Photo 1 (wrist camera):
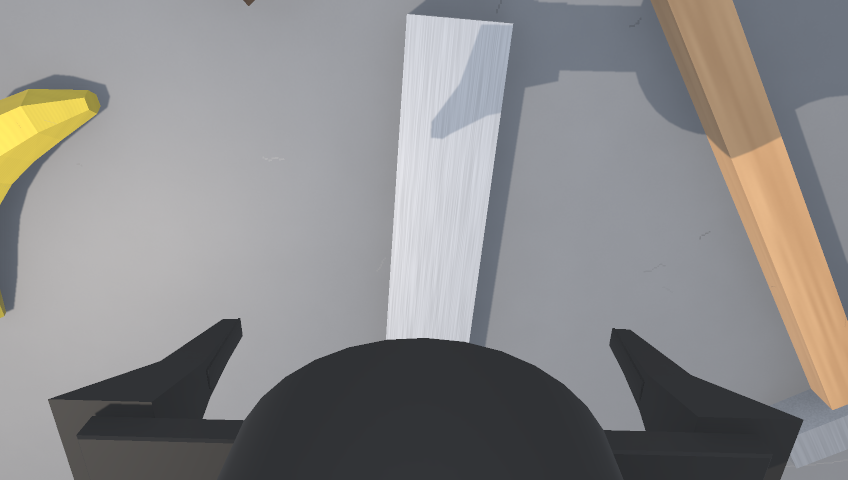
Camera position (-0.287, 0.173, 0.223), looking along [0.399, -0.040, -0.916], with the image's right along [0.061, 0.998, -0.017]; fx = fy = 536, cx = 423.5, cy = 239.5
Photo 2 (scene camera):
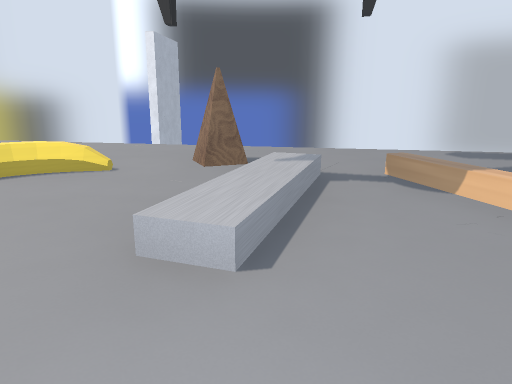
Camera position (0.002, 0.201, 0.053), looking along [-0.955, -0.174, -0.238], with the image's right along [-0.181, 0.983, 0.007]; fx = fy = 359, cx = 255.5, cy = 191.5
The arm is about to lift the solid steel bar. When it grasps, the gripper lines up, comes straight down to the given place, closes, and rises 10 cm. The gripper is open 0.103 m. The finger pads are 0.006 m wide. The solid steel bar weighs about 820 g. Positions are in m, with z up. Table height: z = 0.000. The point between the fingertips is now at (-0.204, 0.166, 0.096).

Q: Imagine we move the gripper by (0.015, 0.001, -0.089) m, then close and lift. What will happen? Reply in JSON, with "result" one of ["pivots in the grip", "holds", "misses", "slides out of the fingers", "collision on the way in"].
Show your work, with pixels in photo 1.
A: Open fingertips: (317, 245) and (549, 251)
Their height above the table: 0.007 m
Way in: clear.
The fingers overlap it by 0.008 m from their tips.
Width at the pads: 0.038 m
Once gripped, the pads press on it head-on.
Weight: about 820 g
Center of mass: (437, 238), 0.005 m horizontally from the middle of where it's gripped
The pads can hold that.
Answer: {"result": "holds"}
